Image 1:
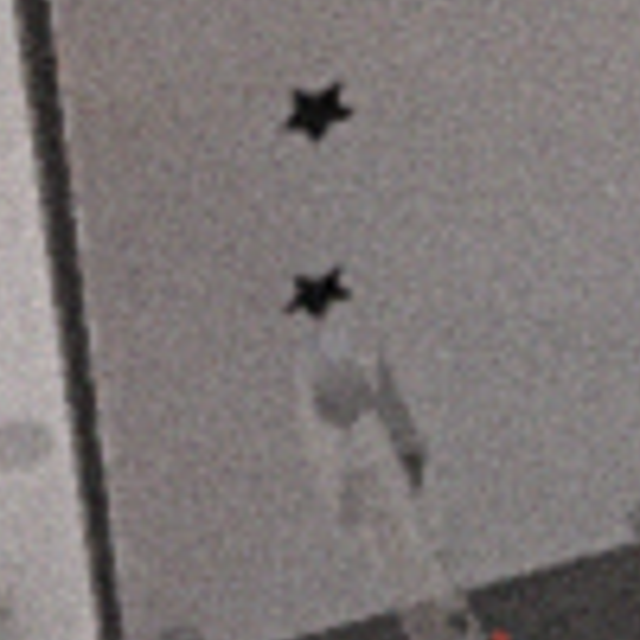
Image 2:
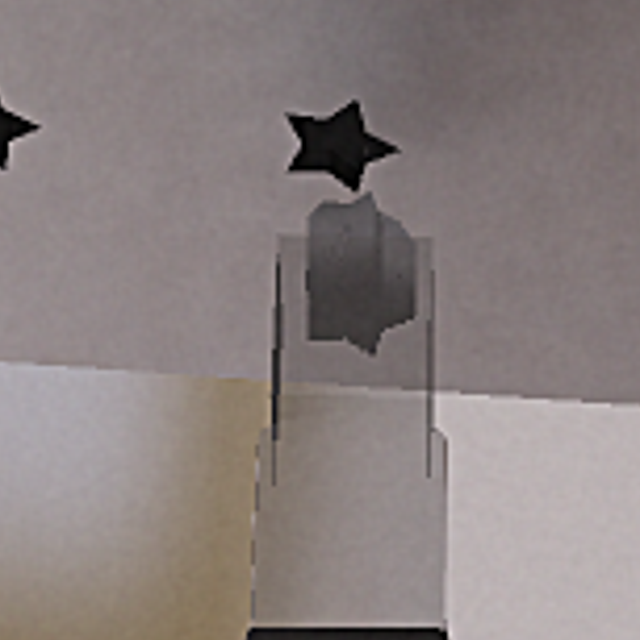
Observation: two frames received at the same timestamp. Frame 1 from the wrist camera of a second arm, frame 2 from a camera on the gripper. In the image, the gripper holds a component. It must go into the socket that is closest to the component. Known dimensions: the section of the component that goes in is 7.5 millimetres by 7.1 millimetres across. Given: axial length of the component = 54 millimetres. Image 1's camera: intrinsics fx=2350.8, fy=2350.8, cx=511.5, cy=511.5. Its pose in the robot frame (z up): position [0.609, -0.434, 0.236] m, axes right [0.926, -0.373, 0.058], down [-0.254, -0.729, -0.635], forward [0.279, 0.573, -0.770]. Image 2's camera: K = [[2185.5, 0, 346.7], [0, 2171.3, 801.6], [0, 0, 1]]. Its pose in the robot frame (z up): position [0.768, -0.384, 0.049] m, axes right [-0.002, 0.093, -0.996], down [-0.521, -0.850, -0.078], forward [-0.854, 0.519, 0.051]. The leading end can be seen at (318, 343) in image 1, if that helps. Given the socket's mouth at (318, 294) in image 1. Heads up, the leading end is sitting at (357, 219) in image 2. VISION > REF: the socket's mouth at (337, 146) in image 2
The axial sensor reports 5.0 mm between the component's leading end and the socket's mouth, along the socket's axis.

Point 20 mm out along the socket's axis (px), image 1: (384, 430)
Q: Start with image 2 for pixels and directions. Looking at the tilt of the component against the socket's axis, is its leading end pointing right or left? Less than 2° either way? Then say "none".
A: Left
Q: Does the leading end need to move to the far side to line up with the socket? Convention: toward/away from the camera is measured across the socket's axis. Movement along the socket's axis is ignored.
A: No
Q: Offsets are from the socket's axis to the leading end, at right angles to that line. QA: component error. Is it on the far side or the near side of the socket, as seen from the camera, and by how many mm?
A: Far side, 2 mm
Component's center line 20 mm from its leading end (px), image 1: (383, 493)
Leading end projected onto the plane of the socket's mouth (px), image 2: (363, 167)
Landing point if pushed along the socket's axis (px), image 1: (302, 310)
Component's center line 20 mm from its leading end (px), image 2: (352, 447)
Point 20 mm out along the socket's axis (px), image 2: (307, 364)
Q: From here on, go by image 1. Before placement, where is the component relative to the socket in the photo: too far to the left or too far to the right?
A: It's too far to the left.
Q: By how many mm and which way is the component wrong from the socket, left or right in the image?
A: 2 mm left
